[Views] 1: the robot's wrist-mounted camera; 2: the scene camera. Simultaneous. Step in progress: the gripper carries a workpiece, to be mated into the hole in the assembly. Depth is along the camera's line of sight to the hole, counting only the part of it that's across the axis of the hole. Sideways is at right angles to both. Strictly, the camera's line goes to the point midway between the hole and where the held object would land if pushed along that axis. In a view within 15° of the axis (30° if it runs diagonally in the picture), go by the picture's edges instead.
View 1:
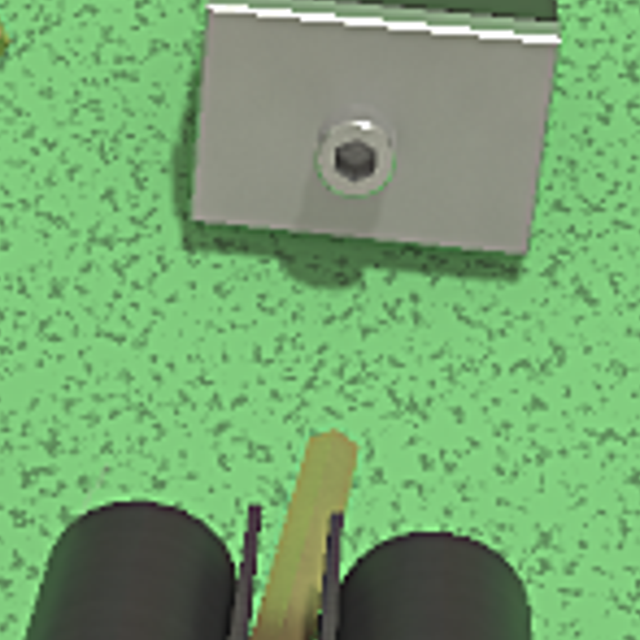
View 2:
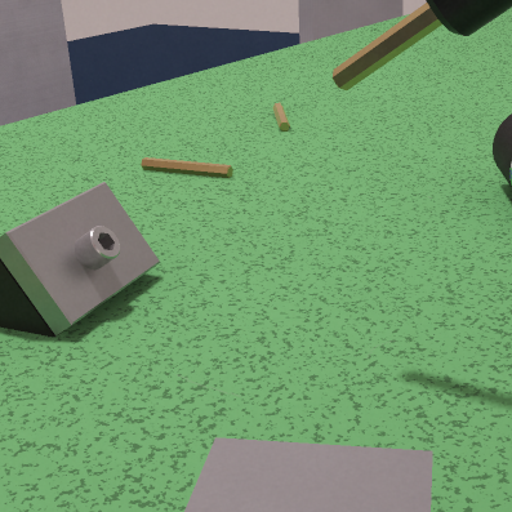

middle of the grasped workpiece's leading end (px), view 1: (332, 453)
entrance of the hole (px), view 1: (355, 160)
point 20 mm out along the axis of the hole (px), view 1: (350, 223)
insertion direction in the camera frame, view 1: [0.08, -0.45, 0.89]
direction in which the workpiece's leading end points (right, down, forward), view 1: [0.16, -0.44, 0.88]
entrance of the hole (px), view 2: (106, 241)
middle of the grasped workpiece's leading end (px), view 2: (339, 80)
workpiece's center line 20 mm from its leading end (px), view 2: (421, 23)
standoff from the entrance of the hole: 72.7 mm
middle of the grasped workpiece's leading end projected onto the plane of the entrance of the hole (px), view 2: (108, 243)
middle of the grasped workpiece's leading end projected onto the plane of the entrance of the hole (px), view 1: (355, 166)
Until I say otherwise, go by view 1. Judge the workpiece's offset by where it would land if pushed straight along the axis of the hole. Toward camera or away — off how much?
0.7 mm away from the camera.
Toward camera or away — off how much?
0.7 mm away from the camera.
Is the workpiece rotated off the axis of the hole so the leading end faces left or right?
right
